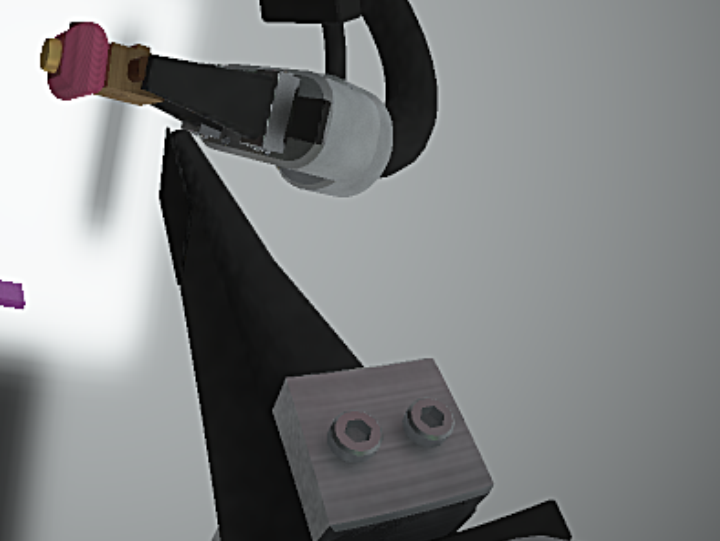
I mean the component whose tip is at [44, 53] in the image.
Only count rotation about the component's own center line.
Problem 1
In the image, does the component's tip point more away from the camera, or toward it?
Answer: Toward

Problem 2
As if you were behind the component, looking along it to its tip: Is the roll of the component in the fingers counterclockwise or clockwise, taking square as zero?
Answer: Clockwise
